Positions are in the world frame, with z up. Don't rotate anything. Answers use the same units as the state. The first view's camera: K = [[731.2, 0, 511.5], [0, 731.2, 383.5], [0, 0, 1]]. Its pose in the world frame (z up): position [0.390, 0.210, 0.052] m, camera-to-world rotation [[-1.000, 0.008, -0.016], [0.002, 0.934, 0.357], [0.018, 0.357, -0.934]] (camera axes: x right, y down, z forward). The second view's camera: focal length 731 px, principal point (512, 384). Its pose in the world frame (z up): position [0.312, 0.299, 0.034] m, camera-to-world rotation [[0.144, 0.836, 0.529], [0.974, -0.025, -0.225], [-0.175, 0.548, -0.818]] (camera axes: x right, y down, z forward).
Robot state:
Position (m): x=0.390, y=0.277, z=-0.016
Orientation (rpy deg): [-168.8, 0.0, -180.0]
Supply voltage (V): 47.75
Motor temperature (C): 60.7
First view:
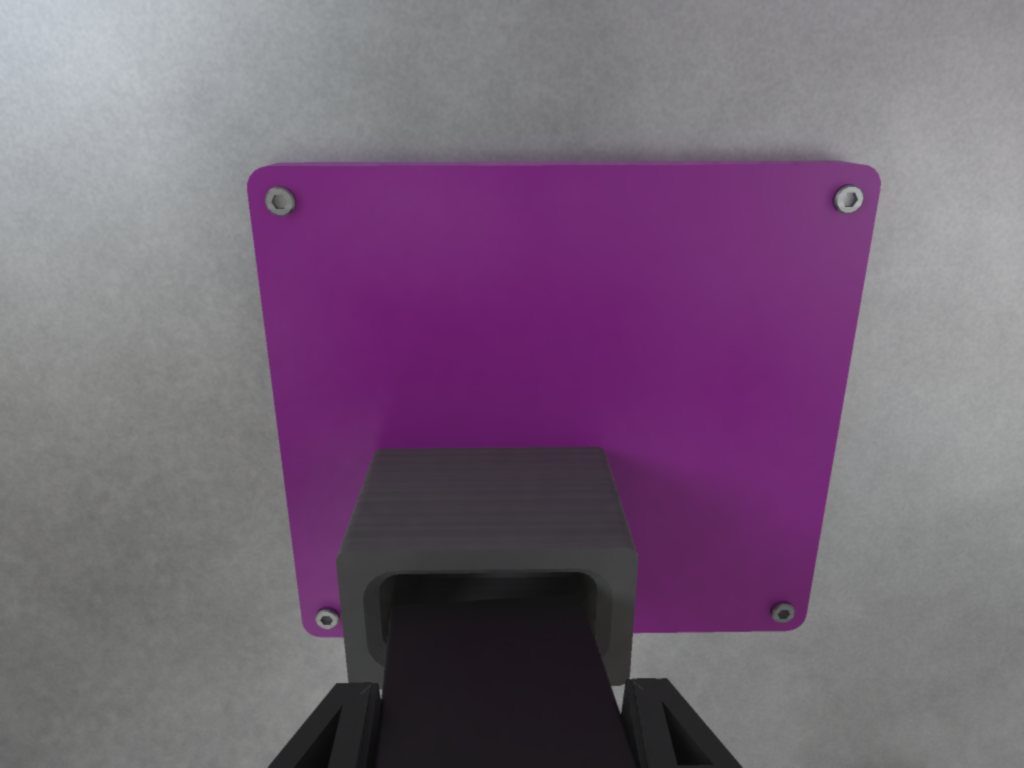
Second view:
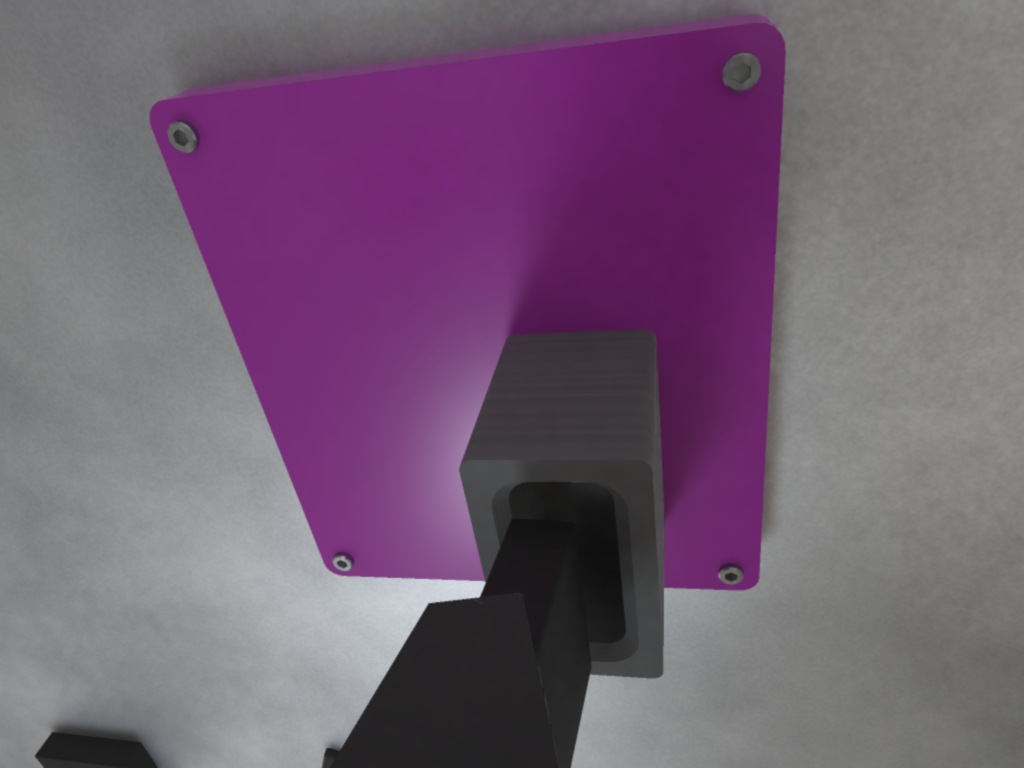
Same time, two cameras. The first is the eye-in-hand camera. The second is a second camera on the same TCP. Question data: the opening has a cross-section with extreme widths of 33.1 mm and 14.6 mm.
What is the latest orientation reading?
[-168.8, 0.0, -180.0]
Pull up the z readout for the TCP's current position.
-0.016 m
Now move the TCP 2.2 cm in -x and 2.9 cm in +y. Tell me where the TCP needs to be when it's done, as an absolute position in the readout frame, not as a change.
x=0.368, y=0.306, z=-0.016
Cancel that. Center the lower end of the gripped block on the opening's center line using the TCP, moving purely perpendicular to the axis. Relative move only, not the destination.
x=0.000, y=0.002, z=0.000
